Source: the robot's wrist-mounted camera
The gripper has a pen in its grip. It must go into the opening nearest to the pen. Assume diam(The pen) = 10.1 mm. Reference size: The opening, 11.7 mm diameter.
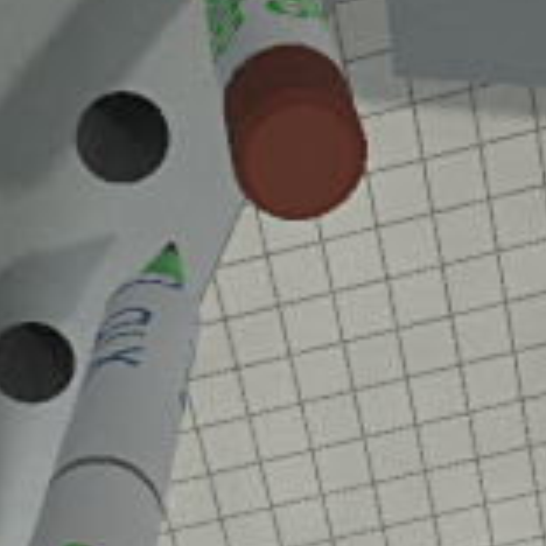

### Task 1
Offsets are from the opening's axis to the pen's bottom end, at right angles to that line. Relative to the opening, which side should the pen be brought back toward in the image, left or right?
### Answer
Left
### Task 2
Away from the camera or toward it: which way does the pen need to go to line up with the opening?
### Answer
toward
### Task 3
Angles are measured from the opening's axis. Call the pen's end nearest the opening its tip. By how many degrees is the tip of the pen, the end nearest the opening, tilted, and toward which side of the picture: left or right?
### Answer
6.5° to the right
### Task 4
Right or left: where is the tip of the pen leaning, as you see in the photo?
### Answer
right
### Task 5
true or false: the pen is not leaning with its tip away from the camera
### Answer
false
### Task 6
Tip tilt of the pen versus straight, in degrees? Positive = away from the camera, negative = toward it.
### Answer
+3.0°
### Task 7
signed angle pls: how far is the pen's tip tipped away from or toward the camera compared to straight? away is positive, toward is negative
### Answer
+3.0°
